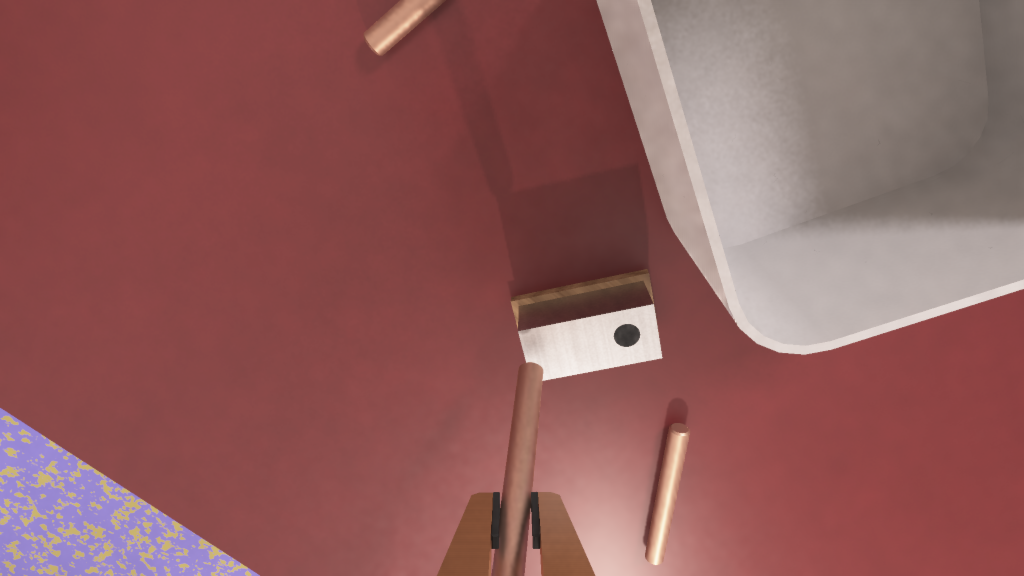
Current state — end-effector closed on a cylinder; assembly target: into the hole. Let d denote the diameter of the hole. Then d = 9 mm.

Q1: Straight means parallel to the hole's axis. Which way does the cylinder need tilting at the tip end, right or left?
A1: Left
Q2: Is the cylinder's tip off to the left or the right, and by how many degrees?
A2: The right, 9°
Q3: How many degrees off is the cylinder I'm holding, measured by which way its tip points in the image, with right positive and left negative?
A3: 9°
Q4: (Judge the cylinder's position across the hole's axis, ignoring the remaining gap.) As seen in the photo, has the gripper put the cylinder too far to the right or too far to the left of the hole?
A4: It has put it too far to the left.
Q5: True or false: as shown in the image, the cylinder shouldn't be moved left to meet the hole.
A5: True
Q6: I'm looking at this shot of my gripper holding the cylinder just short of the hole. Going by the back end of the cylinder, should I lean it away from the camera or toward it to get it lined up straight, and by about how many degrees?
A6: Toward the camera, 18°
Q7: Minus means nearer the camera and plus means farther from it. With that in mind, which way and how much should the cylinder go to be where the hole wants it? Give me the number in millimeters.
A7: -2 mm
